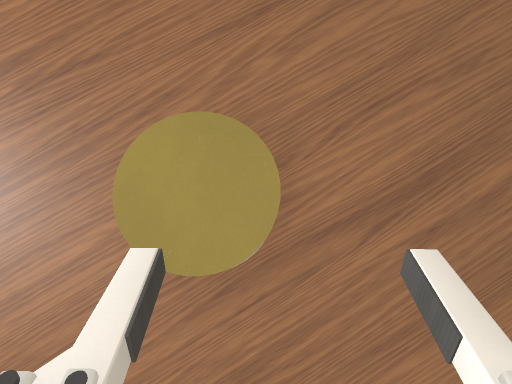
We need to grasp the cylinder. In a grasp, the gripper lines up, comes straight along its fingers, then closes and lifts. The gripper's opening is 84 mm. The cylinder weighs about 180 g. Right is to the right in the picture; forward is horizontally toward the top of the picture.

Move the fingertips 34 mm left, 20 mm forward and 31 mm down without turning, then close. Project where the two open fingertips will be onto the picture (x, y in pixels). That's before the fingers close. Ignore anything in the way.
(109, 213) and (295, 214)

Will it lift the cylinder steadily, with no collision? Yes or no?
Yes
